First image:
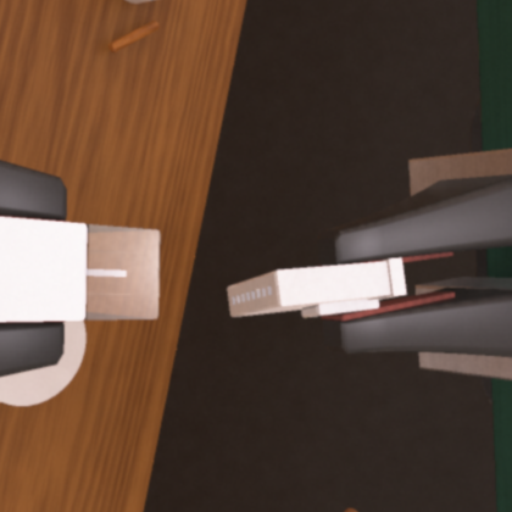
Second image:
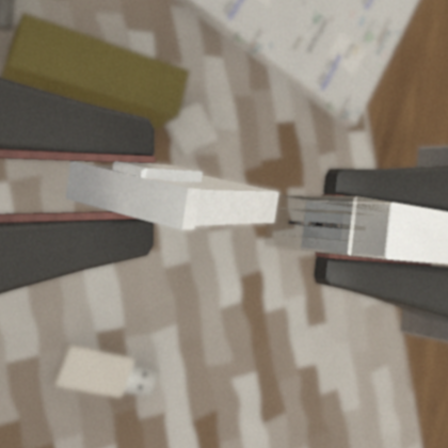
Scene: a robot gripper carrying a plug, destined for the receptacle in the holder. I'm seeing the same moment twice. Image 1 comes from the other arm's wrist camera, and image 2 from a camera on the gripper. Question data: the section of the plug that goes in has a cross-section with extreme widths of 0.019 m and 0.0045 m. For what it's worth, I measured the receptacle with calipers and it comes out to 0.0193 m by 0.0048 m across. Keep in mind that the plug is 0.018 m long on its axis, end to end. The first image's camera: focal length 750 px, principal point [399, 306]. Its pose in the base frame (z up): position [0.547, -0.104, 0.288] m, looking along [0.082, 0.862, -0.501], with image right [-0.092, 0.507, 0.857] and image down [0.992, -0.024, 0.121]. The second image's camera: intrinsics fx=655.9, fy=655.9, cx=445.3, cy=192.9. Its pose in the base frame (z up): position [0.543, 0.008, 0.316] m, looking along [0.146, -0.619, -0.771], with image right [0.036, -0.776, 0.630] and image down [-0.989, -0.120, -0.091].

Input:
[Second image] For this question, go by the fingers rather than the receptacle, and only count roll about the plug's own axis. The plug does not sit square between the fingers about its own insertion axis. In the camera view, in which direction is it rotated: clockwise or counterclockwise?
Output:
Clockwise
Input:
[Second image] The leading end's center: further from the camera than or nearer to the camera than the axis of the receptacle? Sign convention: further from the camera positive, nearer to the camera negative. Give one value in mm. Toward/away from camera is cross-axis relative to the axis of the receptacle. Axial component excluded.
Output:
-4.2
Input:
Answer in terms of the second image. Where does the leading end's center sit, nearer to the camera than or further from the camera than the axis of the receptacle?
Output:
Nearer
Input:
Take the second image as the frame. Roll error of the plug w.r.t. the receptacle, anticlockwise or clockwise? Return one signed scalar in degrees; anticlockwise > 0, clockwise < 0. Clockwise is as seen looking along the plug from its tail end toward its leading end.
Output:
-8.3
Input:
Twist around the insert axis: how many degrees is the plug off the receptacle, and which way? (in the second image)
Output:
8.3°, clockwise
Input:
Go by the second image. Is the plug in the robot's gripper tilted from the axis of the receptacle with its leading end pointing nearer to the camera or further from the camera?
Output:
Further
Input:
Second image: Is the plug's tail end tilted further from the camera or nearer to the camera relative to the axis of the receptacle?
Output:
Nearer
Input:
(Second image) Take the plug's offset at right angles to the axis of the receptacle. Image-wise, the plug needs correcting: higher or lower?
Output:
Lower
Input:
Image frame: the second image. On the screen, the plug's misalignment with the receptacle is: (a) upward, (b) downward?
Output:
(a) upward
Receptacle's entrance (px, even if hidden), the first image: [106, 272]
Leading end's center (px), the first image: [250, 295]
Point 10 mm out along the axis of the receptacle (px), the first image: [179, 275]
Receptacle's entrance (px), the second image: [306, 222]
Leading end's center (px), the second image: [227, 195]
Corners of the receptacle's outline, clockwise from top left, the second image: [275, 207], [344, 210], [340, 239], [272, 233]
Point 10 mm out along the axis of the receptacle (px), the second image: [256, 216]
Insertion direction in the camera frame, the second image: [0.65, 0.13, 0.75]
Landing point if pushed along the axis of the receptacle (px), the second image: [323, 209]
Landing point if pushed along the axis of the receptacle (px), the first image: [124, 294]
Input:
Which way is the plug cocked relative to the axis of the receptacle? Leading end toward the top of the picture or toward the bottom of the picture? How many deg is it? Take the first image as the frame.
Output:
6.2 deg down
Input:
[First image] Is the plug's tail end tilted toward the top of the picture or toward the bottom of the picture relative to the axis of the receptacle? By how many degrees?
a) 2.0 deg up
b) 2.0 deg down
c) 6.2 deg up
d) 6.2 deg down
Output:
c
